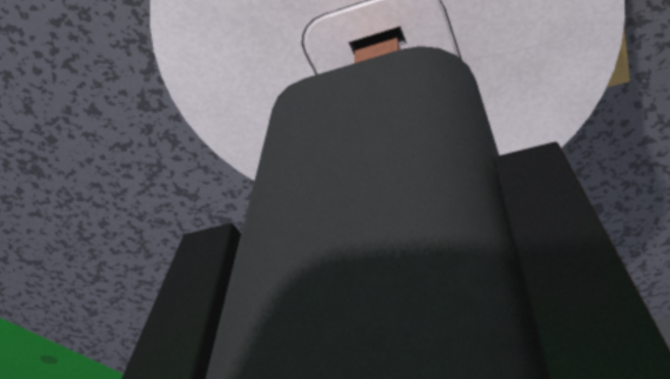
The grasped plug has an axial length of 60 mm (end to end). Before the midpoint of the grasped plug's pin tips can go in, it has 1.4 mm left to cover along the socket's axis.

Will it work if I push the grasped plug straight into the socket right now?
Yes. It's lined up and straight, so slide it straight in.
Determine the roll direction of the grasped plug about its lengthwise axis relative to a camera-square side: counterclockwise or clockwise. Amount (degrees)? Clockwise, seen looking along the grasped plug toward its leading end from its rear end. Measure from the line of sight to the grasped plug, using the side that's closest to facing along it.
counterclockwise, 17°
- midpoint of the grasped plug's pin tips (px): [391, 81]
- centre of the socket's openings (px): [391, 76]
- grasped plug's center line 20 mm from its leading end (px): [395, 178]
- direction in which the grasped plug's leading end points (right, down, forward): [0.01, -0.60, 0.80]
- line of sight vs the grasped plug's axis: 36°
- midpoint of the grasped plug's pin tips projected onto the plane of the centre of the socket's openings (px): [391, 76]
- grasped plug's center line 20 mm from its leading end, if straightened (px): [395, 178]
